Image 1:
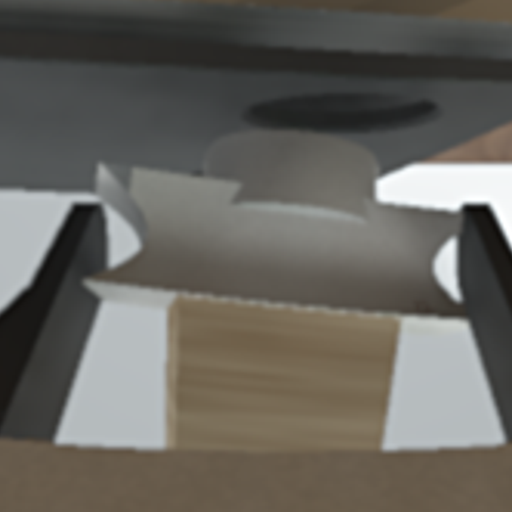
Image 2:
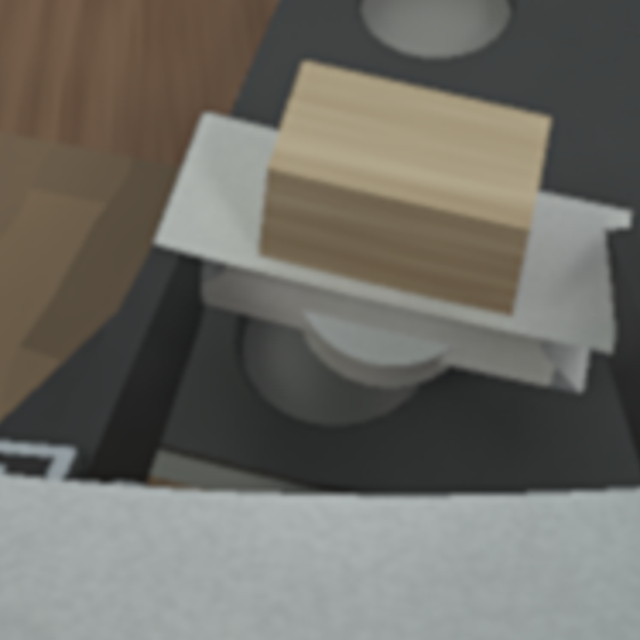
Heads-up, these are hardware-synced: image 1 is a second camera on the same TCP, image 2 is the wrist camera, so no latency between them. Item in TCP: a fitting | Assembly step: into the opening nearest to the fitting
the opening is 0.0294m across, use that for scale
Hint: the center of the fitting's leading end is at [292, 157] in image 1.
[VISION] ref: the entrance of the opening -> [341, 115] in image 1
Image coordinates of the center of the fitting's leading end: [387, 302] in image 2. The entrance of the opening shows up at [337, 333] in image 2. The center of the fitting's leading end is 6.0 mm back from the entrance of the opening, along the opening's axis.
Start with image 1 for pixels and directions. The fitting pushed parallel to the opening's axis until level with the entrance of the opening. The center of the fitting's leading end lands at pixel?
[292, 118]
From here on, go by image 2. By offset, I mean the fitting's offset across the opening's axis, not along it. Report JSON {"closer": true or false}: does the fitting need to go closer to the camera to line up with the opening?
{"closer": true}
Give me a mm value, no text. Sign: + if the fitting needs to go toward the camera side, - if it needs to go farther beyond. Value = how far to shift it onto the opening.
1.2
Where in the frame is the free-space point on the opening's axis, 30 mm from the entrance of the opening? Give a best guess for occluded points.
[323, 220]
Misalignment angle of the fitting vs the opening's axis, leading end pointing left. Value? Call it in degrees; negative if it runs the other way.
+4
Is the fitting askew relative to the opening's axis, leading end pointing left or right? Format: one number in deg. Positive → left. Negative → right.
+4
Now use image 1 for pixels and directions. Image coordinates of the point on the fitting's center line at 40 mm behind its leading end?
[272, 420]
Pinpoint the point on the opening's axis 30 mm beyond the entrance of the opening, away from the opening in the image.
[344, 313]
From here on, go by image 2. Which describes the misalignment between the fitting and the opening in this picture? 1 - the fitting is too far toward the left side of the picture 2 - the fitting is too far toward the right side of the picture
2
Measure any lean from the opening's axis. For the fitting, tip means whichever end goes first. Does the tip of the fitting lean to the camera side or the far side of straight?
It leans to the far side, by 9°.
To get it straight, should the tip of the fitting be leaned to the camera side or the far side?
Lean it 9° to the camera side.
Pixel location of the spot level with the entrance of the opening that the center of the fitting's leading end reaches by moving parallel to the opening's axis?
[387, 322]
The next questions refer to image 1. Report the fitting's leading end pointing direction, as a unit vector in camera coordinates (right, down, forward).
[0.07, -0.91, 0.40]
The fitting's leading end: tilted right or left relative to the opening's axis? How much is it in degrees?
right, 4 degrees
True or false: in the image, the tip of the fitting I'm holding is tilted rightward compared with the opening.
True
